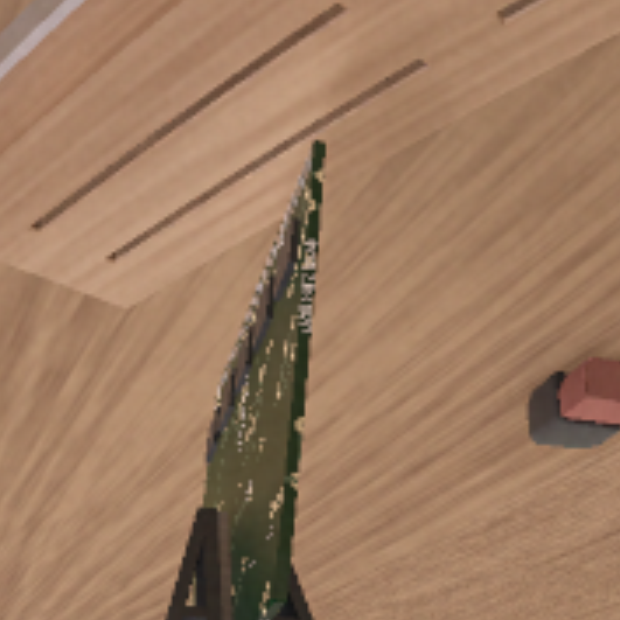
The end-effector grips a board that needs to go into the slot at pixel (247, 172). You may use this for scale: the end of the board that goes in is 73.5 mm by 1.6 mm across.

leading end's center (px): (262, 285)
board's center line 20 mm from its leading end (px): (250, 397)
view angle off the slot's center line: 54°
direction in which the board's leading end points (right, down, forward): [0.12, -0.92, 0.37]
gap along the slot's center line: 18 mm
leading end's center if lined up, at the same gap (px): (248, 267)
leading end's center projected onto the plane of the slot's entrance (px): (260, 192)
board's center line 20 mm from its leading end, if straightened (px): (264, 401)
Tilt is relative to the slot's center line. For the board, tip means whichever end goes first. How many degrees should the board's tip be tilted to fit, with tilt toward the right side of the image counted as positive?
-6°
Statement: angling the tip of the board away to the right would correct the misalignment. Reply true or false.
false
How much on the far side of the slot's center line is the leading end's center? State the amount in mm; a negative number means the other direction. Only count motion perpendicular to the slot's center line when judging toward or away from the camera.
+6
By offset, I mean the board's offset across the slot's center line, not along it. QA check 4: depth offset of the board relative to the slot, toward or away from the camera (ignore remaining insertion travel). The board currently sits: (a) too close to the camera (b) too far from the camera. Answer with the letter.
b
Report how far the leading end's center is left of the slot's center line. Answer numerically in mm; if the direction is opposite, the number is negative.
-2
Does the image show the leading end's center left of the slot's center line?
no
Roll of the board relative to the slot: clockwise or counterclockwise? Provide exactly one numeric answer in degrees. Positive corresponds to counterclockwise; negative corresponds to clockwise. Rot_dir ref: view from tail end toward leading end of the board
+31
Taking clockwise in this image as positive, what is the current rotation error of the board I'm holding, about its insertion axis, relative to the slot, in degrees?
-31°
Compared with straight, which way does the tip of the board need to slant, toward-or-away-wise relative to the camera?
Toward the camera
